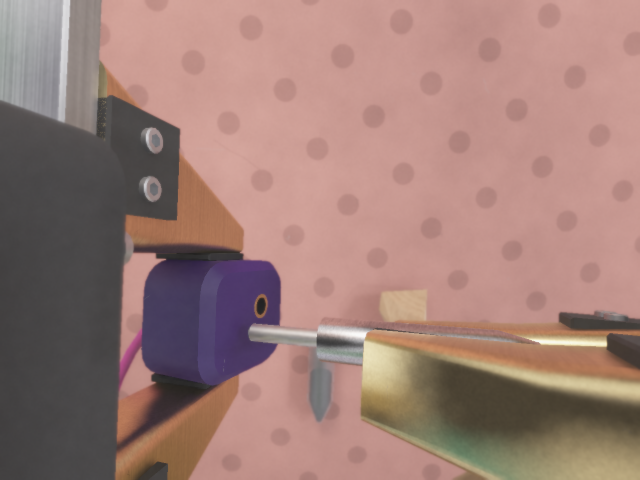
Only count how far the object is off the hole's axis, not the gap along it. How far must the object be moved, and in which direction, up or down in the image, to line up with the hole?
6.5 mm up
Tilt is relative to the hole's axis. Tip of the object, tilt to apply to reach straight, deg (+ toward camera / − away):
-5°
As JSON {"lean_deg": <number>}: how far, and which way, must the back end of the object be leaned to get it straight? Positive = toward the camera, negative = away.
{"lean_deg": 5}
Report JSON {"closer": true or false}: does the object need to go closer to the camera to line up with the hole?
{"closer": false}
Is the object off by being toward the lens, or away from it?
Toward the lens, 7.5 mm.
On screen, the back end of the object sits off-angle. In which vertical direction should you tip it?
Down
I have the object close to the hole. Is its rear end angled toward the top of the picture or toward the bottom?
Top
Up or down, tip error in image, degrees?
Down 2°
